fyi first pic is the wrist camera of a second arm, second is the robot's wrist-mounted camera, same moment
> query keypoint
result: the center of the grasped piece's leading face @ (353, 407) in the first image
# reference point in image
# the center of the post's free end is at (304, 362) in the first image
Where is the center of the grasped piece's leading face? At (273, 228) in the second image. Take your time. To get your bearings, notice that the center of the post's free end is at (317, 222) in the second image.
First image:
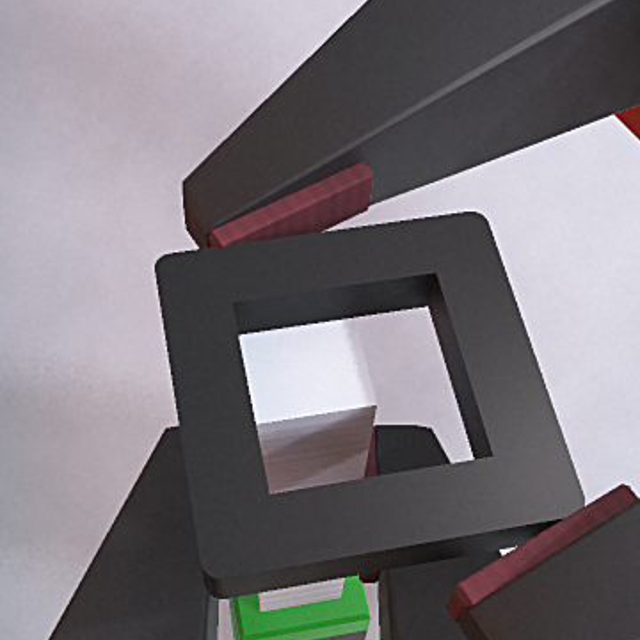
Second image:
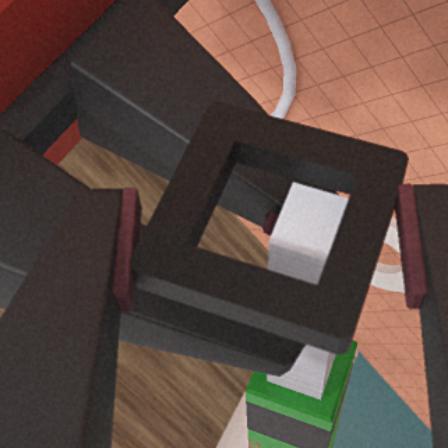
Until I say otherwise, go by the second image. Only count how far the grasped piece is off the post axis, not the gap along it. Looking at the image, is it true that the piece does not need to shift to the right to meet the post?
No
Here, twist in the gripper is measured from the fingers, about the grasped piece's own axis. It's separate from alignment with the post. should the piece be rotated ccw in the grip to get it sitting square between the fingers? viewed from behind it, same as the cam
yes
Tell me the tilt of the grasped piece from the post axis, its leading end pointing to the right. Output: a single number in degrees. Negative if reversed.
1
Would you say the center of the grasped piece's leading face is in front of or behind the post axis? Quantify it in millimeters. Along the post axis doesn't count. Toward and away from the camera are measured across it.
1.5 mm in front
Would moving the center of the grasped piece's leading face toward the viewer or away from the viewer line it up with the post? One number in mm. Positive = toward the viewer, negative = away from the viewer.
-1.5
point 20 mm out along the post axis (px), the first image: (313, 200)
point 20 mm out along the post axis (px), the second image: (327, 125)
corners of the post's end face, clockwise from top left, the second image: (293, 182), (365, 203), (343, 265), (268, 242)
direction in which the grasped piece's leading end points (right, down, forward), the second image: [0.05, 0.56, 0.83]
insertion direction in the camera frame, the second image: [0.04, 0.56, 0.83]
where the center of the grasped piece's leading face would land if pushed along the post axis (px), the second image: (273, 230)
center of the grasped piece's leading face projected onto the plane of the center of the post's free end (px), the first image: (353, 408)
